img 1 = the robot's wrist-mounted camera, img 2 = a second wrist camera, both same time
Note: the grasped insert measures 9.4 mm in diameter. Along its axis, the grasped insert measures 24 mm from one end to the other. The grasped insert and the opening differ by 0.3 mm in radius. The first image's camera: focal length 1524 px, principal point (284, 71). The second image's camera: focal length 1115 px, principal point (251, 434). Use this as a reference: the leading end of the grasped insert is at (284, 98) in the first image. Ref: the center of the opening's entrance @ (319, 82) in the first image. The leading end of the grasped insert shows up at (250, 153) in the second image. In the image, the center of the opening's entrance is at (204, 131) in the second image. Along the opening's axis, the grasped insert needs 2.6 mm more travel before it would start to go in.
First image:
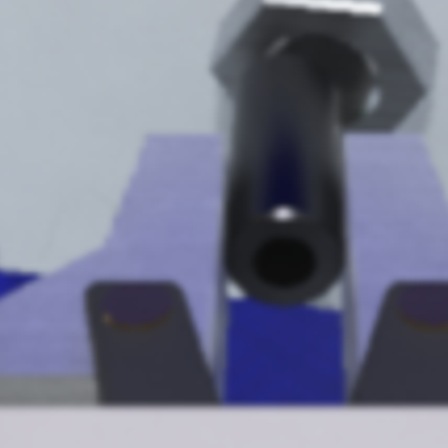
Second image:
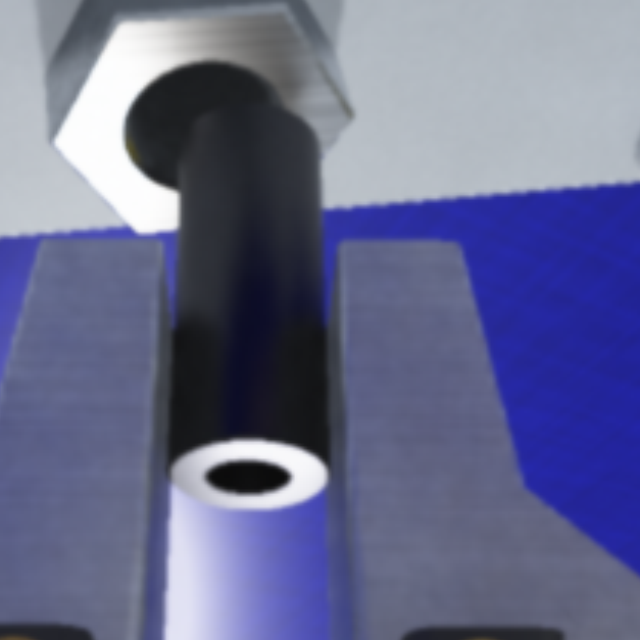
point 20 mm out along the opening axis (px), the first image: (287, 236)
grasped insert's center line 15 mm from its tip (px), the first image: (284, 195)
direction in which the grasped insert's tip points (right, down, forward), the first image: [0.00, -0.52, 0.86]
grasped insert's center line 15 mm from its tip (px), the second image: (249, 344)
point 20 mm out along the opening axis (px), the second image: (245, 357)
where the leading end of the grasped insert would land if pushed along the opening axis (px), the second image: (245, 128)
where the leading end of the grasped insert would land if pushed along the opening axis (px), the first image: (288, 79)

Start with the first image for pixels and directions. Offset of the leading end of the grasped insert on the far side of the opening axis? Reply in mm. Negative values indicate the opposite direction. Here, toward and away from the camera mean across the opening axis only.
0

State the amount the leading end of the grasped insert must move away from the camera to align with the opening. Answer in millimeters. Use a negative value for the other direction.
0

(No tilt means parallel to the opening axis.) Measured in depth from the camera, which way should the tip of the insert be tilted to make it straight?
Toward the camera

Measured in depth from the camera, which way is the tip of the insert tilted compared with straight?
Away from the camera

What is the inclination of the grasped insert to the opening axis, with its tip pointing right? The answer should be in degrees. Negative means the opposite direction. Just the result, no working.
-7

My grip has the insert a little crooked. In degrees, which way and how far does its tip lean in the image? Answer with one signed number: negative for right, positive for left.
7°

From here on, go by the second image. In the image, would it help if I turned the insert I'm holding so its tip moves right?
No

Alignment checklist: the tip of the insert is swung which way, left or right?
right
